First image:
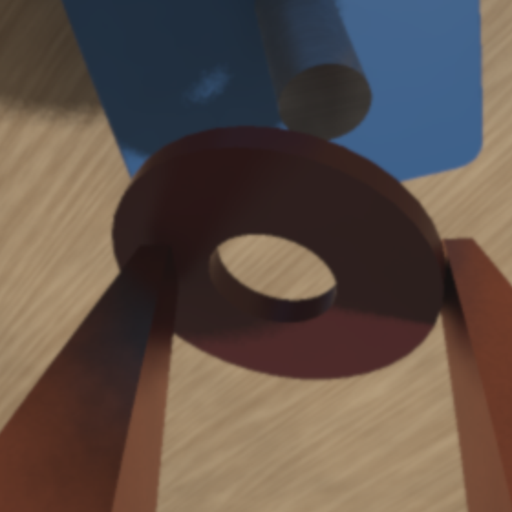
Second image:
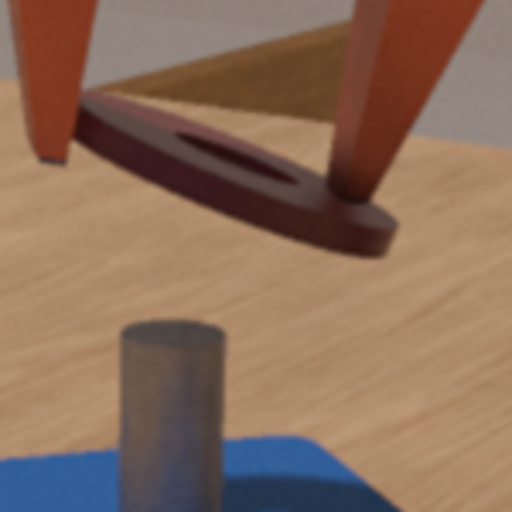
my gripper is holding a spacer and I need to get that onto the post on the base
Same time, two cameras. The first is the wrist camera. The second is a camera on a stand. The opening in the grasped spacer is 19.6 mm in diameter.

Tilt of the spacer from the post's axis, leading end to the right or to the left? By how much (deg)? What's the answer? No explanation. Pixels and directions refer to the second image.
left, 20°
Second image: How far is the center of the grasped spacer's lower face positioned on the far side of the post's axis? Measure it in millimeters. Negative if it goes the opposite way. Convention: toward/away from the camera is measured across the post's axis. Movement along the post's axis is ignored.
17.8
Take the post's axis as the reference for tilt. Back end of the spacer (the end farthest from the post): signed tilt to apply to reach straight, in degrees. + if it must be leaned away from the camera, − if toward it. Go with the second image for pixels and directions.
-4°
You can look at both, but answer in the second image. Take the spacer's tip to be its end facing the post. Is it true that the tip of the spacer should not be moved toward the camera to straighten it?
Yes
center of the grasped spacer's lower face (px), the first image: (279, 257)
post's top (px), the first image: (325, 103)
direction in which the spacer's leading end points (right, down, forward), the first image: [0.21, -0.63, 0.75]
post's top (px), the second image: (173, 333)
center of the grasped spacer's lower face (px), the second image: (224, 190)
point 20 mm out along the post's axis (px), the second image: (176, 194)
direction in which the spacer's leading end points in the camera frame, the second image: [-0.38, 0.90, 0.21]
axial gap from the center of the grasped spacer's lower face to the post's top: 16.8 mm
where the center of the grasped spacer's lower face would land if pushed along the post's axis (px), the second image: (221, 301)
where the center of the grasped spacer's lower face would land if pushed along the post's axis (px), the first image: (265, 186)
